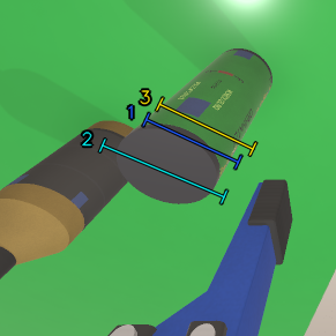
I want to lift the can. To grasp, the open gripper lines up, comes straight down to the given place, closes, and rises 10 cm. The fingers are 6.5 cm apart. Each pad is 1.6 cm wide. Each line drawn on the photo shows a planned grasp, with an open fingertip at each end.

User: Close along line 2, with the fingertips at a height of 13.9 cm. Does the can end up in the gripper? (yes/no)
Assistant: no
